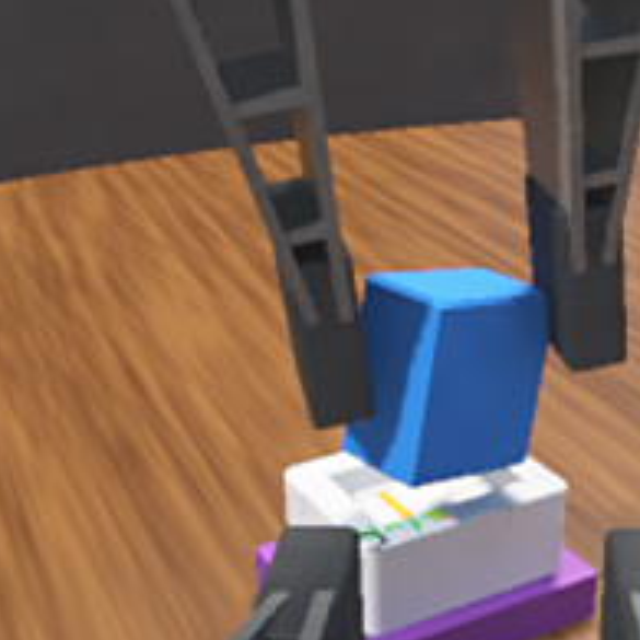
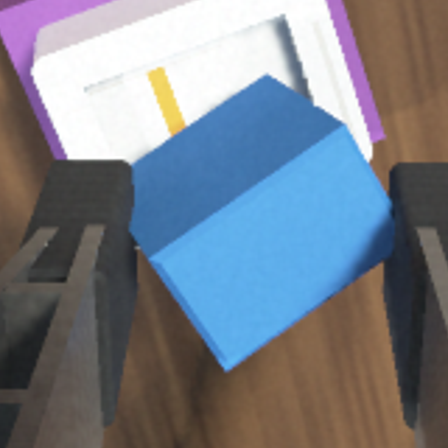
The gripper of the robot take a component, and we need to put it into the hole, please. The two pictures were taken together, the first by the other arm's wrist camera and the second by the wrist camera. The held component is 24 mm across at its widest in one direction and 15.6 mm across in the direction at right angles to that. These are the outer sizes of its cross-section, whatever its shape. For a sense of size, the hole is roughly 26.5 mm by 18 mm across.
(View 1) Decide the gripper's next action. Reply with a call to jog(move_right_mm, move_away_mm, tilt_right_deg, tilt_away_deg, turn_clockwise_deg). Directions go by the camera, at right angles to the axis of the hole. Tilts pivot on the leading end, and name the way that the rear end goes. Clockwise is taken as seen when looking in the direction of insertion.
jog(-1.5, 5.8, -8, -7, 11)
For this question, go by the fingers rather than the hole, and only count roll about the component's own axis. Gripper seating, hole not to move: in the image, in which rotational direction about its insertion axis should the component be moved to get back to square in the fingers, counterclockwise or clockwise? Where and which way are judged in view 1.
Clockwise
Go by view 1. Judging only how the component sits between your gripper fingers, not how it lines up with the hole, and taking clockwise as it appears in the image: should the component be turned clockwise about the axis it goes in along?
Yes
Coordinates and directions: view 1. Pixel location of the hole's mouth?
(424, 477)
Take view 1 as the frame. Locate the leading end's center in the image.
(434, 460)
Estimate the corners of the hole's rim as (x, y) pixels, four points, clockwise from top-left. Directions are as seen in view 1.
(324, 475), (463, 436), (526, 480), (380, 525)
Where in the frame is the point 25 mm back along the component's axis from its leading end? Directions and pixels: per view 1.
(461, 301)
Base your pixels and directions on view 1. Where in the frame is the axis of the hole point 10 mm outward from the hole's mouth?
(425, 420)
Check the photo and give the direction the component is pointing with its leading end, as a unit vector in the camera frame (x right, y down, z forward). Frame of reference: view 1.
[-0.17, 0.90, 0.41]
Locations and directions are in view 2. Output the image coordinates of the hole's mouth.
(208, 114)
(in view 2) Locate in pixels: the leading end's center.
(215, 177)
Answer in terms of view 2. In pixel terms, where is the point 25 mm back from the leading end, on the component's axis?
(279, 243)
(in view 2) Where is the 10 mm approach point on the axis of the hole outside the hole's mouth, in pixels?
(217, 141)
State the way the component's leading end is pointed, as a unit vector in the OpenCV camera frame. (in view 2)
[-0.30, -0.28, 0.91]
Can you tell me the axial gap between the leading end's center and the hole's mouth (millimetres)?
6.1 mm
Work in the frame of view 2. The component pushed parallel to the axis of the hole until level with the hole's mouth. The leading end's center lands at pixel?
(209, 159)
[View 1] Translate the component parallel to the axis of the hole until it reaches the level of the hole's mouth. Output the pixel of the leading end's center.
(434, 495)
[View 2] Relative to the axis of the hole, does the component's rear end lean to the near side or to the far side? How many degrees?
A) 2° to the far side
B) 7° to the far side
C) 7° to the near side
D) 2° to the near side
D
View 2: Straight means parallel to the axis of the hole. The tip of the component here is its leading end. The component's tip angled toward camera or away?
away
